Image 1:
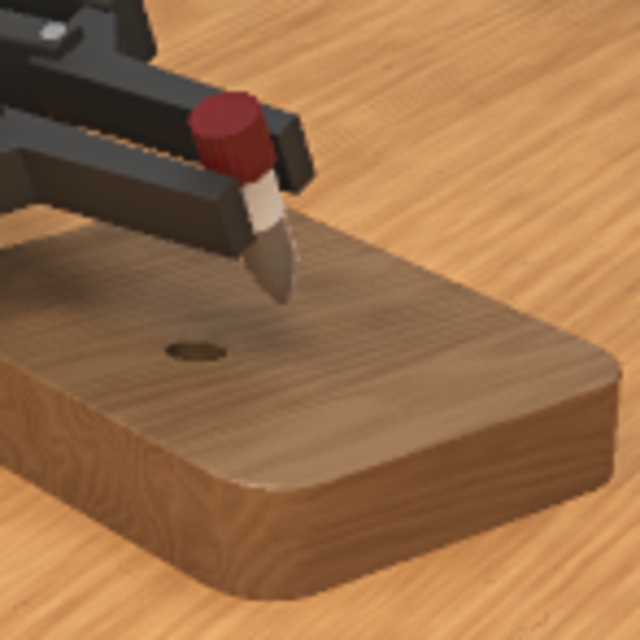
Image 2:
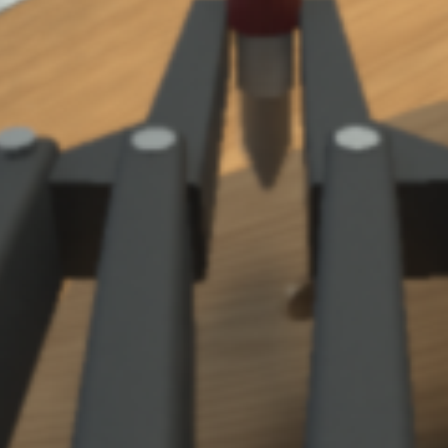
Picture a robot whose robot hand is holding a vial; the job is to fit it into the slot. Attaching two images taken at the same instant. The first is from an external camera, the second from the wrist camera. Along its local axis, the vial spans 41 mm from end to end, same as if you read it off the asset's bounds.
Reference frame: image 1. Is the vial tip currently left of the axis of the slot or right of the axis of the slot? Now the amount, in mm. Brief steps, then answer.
Bottom at [284, 304], slot at [196, 347]
Gap along the axis ≈ 12.2 mm
Pushed straight in, it lands at [279, 372]
Its miss has a component of 85.0 px right
Scale that way ≈ 5.93 px/mm
Offset = 85.0 / 5.93 = 14.3 mm
Answer: 14.3 mm right

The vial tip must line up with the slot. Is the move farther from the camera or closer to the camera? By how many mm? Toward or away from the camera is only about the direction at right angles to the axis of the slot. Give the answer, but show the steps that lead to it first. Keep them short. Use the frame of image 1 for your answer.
Image 1: bottom at [284, 304], slot at [196, 347]
Image 2: bottom at [267, 189], slot at [313, 293]
Let g be the gap along the axis, d the offset away from image 1's camera, and s the offset to the right in image 1
s ≈ 14.3 mm
In image 1 it looks 8.0 mm out along the axis: 0.92 g + 0.39 d - 0.01 s = 8.0
In image 2 it looks 2.4 mm across the axis (right is positive): -0.93 d - 0.36 s = 2.4
Solving: g = 12.3 mm, d = -8.1 mm
Answer: 8.1 mm farther

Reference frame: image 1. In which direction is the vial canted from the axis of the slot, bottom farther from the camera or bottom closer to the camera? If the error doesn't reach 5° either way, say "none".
Farther

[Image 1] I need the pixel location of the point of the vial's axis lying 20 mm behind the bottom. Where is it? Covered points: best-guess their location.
[255, 213]

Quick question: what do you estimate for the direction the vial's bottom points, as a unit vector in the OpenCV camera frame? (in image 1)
[0.25, 0.83, 0.49]

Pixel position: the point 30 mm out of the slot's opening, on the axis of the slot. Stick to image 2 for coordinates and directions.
[226, 146]

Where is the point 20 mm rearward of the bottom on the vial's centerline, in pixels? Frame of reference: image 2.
[265, 84]

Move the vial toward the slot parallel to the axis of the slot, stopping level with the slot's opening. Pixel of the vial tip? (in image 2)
[298, 242]
